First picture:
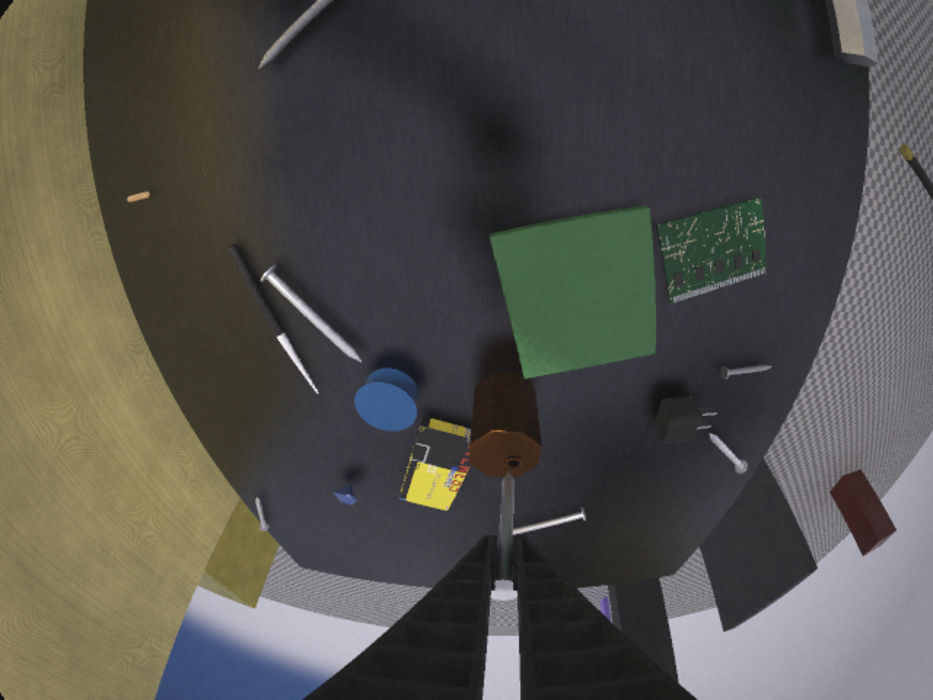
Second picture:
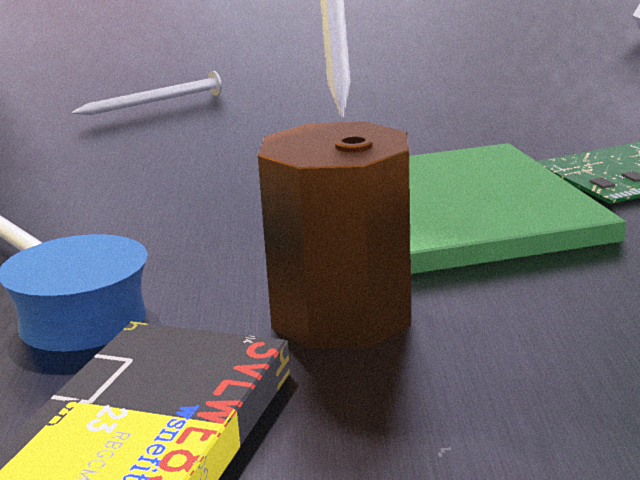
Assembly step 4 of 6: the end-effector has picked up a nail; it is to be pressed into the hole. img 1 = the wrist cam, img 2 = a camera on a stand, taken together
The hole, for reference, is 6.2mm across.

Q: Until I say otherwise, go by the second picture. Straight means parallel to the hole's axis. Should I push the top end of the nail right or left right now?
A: Right
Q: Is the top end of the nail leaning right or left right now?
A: Left
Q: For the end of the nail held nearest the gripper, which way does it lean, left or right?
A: left
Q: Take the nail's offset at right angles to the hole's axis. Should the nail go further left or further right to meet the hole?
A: right
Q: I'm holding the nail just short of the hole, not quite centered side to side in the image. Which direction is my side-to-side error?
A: Leftward.
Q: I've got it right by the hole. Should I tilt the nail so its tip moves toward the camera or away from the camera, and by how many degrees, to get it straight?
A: Tip away from the camera, 17°
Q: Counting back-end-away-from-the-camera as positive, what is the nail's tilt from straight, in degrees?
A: 17 degrees
